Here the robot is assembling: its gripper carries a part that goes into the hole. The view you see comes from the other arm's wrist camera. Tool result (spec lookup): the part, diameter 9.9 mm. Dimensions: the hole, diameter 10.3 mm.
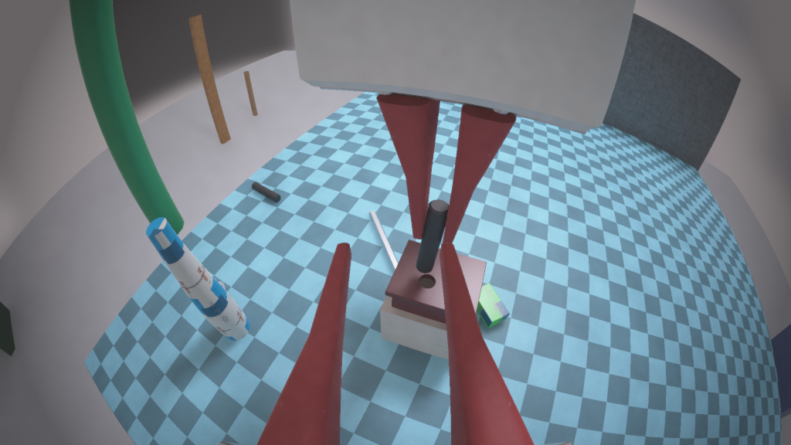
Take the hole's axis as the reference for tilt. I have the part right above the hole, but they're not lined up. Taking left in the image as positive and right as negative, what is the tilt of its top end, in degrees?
-3°

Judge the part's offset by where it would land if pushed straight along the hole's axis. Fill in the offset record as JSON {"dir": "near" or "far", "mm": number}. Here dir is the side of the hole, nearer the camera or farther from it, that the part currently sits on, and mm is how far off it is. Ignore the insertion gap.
{"dir": "far", "mm": 3.3}

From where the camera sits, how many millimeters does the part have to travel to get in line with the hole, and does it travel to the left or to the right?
3.2 mm, to the right

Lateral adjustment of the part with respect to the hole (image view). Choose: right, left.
Right

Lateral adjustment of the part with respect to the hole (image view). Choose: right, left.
Right
